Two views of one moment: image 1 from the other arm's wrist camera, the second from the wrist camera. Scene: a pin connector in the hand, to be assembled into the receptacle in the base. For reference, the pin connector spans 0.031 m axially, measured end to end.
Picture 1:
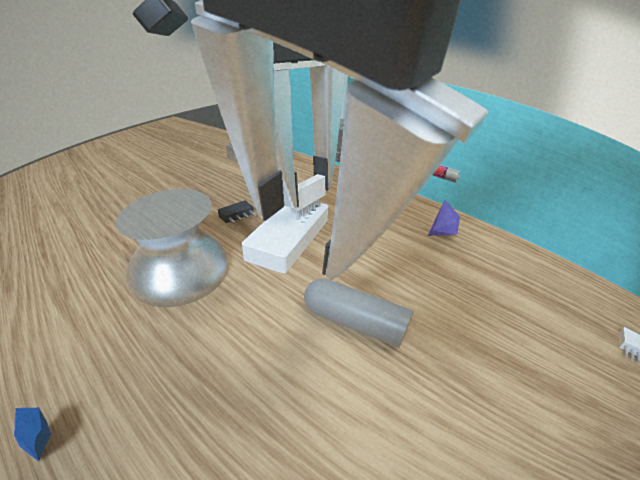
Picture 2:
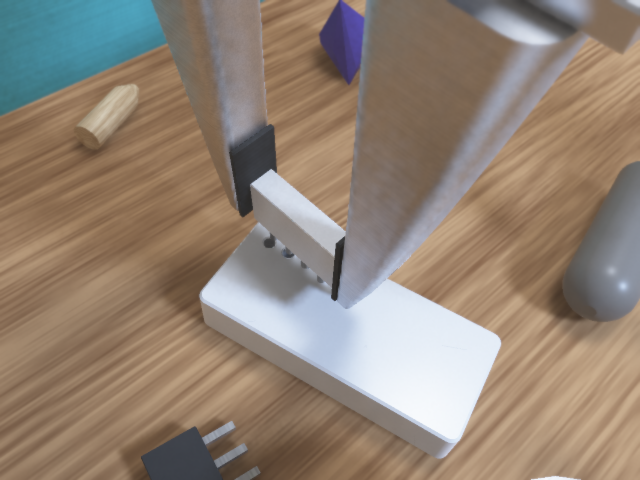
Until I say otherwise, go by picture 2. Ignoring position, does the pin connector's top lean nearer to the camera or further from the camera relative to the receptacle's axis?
nearer

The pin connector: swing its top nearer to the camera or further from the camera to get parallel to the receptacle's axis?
further

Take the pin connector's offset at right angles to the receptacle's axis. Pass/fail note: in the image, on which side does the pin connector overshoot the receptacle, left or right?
Left

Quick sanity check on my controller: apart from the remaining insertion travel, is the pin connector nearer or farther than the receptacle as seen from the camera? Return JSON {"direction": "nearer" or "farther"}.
{"direction": "nearer"}

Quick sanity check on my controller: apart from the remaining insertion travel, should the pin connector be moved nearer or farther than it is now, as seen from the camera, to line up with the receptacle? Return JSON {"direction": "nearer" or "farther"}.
{"direction": "farther"}

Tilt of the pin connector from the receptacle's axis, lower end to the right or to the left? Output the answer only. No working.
right

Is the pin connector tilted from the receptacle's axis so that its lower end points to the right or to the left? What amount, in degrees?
right, 2.4°

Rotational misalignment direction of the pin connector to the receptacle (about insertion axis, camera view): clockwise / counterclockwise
clockwise
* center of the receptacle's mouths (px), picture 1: (310, 213)
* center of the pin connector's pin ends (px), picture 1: (308, 212)
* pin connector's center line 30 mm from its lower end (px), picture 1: (307, 183)
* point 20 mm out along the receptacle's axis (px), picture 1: (310, 194)
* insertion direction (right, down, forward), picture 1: [-0.03, 0.83, 0.56]
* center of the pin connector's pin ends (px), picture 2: (305, 264)
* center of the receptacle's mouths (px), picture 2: (307, 262)
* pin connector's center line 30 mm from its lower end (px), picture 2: (305, 216)
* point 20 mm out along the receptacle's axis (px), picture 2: (311, 228)
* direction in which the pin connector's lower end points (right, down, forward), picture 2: [-0.02, 0.53, 0.85]
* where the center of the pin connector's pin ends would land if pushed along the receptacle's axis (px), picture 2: (305, 265)
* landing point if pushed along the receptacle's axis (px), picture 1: (308, 213)
